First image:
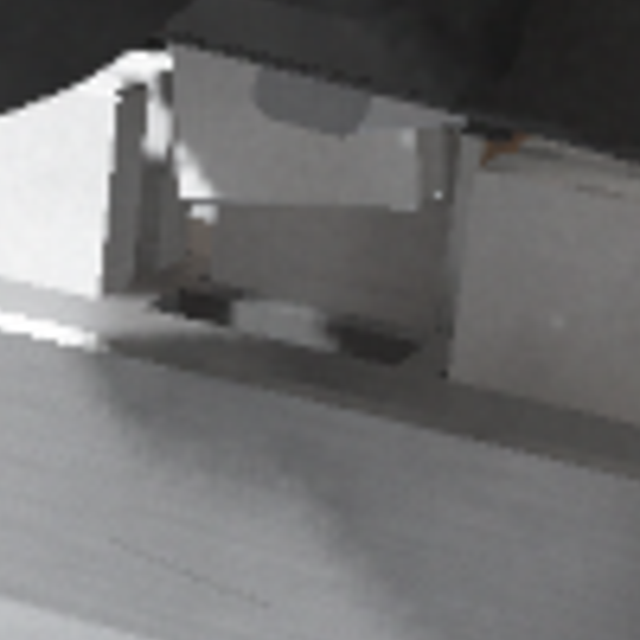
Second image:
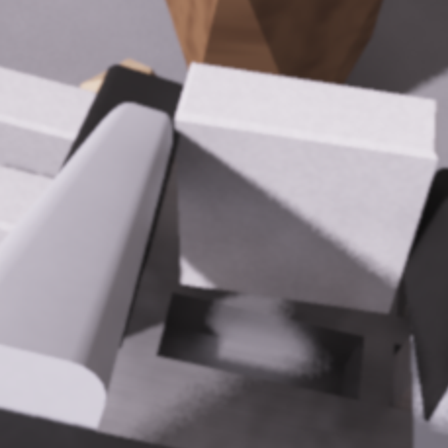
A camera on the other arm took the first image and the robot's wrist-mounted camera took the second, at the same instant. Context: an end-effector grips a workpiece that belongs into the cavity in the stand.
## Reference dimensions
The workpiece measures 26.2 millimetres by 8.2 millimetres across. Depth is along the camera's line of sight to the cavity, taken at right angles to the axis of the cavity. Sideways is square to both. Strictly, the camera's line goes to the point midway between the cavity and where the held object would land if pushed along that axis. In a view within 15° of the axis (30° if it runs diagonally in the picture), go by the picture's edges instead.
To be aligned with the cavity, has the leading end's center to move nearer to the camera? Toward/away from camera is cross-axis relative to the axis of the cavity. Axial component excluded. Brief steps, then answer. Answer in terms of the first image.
The first image: leading end at (311, 200), cavity at (284, 326)
The second image: leading end at (289, 274), cavity at (264, 345)
Let g be the gap along the axis, d the offset away from the first image's camera, and s the offset to the right in the first image
s ≈ 1.3 mm
In the first image it looks 13.1 mm out along the axis: 0.96 g + 0.28 d = 13.1
In the second image it looks 9.5 mm out along the axis: 0.47 g + 0.72 d + 0.51 s = 9.5
Solving: g = 12.4 mm, d = 4.2 mm
Answer: yes
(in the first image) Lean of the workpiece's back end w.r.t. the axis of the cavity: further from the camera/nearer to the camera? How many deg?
further, 4°
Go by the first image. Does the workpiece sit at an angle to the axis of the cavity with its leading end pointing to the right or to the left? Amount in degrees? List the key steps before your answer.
Leading end at (311, 200)
10 mm back along its center line: (307, 104)
If it were straight, that would be at (322, 106)
The difference has a component of 14.9 px to the left
At about 9.83 px/mm, that's 14.9 / 9.83 = 1.5 mm
Its back end leans asin(1.5 / 10) = 9° that way, so its leading end points to the right
Answer: right, 9°
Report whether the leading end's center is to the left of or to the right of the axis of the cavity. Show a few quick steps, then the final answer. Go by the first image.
Leading end at (311, 200), cavity at (284, 326)
Gap along the axis ≈ 12.4 mm
Pushed straight in, it lands at (298, 316)
Its miss has a component of 12.7 px to the right
Scale that way ≈ 9.68 px/mm
Offset = 12.7 / 9.68 = 1.3 mm
Answer: right
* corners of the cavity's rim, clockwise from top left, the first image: (142, 308), (180, 288), (426, 344), (394, 366)
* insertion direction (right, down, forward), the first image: [-0.06, 0.92, 0.38]
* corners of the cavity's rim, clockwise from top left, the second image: (172, 292), (364, 336), (358, 400), (156, 356)
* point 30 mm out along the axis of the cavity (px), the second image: (323, 229)
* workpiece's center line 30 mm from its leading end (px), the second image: (310, 116)
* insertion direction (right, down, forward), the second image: [-0.28, 0.58, 0.76]
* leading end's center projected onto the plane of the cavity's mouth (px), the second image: (268, 317)
